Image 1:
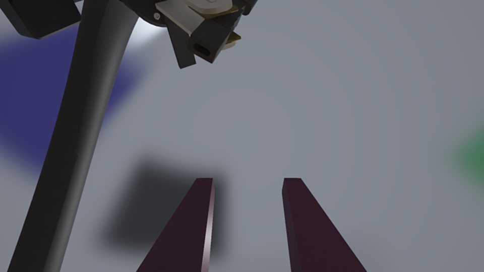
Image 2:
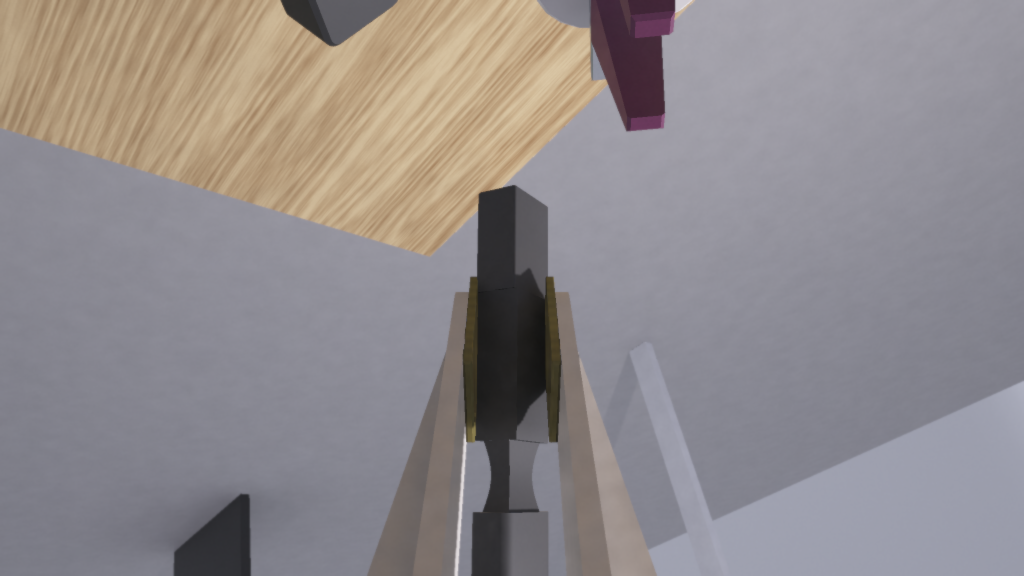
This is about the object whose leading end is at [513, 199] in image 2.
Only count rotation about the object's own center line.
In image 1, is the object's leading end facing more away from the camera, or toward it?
Toward

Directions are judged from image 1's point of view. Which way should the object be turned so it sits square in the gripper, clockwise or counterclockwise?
Counterclockwise

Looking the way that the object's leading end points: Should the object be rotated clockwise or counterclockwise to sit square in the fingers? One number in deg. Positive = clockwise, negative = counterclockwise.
31

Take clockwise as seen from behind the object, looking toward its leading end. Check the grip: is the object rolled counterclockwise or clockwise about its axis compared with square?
Counterclockwise
